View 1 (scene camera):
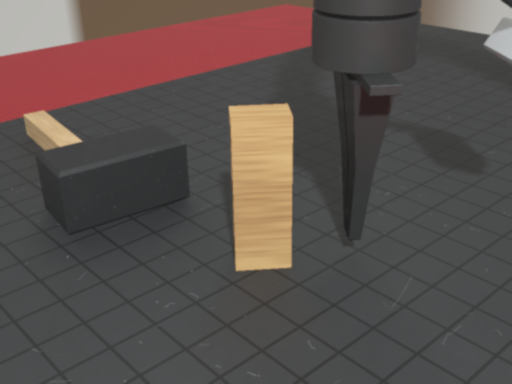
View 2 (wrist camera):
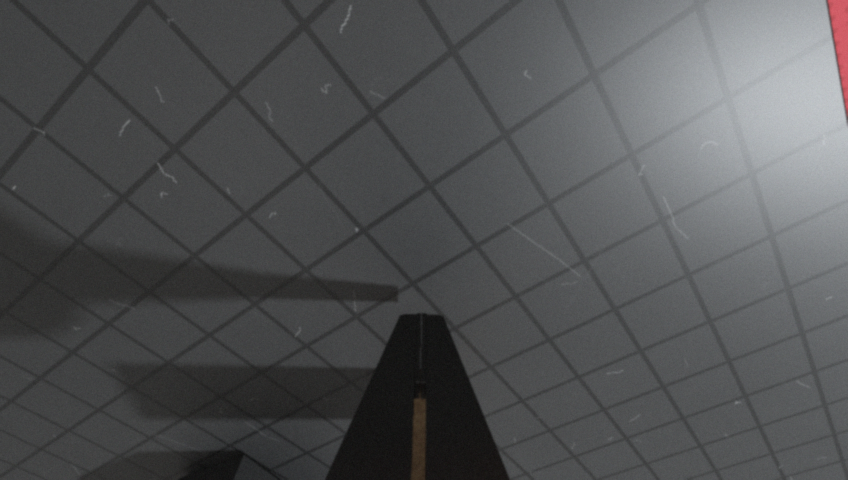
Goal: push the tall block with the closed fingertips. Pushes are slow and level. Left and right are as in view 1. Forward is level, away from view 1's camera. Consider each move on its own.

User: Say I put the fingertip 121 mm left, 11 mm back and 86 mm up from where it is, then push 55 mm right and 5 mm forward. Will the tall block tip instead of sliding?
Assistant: Yes.

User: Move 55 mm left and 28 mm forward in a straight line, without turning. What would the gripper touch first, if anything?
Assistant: The tall block

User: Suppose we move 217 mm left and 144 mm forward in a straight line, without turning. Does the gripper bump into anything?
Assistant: Yes

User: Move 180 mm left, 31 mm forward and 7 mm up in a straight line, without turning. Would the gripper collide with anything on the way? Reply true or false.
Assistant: true
